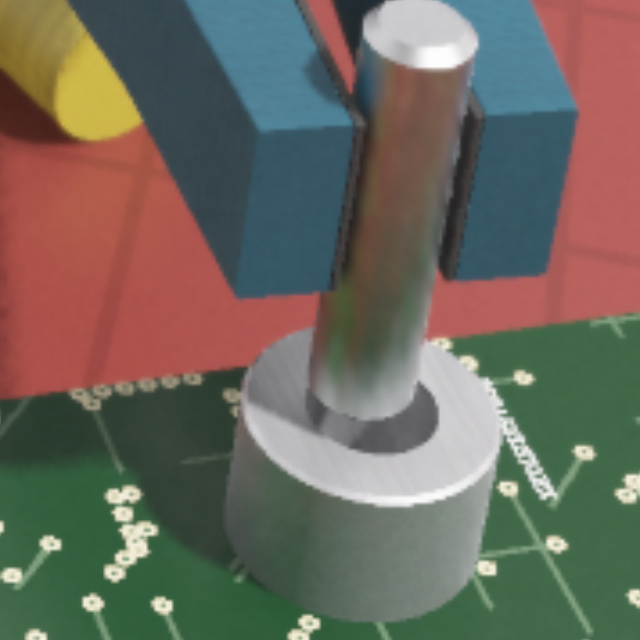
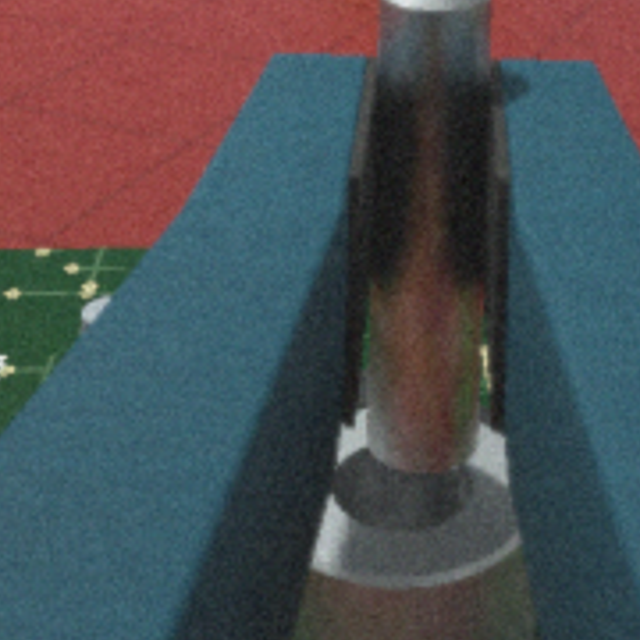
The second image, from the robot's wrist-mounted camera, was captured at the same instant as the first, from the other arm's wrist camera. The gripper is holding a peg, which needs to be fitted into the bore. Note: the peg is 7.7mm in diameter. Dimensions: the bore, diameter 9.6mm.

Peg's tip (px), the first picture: [359, 391]
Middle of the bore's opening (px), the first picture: [371, 407]
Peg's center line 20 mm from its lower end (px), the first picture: [396, 169]
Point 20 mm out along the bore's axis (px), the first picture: [410, 186]
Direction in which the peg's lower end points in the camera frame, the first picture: [-0.07, 0.87, 0.49]
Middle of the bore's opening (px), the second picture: [401, 483]
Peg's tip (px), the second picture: [422, 451]
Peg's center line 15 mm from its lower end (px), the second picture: [428, 233]
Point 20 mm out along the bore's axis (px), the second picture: [409, 191]
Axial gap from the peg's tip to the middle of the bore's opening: 2 mm
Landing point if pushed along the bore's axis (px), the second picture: [421, 480]
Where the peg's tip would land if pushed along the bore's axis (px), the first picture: [355, 412]

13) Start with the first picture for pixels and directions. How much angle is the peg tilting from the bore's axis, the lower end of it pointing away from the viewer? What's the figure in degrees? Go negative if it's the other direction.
0
